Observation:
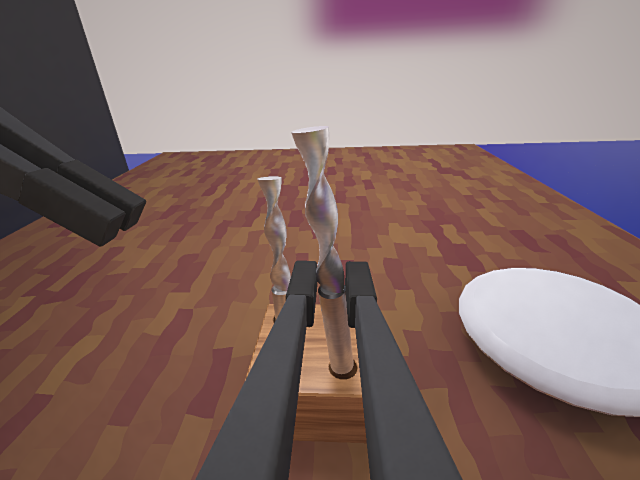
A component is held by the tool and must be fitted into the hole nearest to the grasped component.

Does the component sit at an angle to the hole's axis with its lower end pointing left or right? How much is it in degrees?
Right, 5 degrees
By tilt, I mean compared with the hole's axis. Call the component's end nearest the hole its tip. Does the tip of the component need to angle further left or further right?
Further left
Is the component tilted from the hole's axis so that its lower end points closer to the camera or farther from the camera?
Farther
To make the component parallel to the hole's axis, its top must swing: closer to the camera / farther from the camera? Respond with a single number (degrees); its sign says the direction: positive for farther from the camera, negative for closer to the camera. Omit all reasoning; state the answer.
5
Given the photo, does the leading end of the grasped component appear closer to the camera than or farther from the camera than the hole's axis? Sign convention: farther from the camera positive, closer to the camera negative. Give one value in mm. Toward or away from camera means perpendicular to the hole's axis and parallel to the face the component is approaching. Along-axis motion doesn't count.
0
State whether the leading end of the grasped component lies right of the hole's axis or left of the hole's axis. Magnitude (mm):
0 mm
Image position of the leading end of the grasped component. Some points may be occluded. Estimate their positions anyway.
x=342, y=365
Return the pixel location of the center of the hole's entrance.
x=343, y=367
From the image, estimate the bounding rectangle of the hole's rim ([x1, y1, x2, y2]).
[329, 355, 357, 378]
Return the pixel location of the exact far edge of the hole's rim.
x=343, y=355
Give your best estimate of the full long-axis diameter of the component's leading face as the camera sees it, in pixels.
18 px
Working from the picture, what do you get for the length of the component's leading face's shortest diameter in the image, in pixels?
16 px
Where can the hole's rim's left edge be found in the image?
x=328, y=366
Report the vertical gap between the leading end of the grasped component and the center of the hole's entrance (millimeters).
2 mm
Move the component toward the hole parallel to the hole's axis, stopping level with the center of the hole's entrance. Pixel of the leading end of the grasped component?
x=342, y=367
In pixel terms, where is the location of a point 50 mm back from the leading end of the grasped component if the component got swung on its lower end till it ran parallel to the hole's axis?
x=341, y=285
